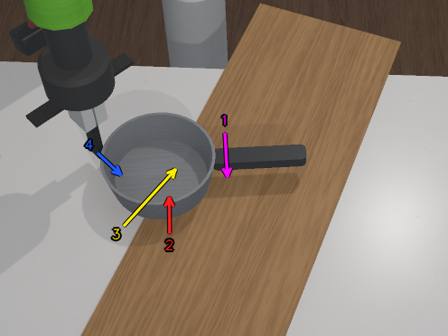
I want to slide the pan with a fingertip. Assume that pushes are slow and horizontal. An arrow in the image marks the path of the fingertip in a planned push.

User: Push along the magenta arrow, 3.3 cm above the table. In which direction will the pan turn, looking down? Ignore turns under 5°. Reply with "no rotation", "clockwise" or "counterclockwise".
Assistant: clockwise
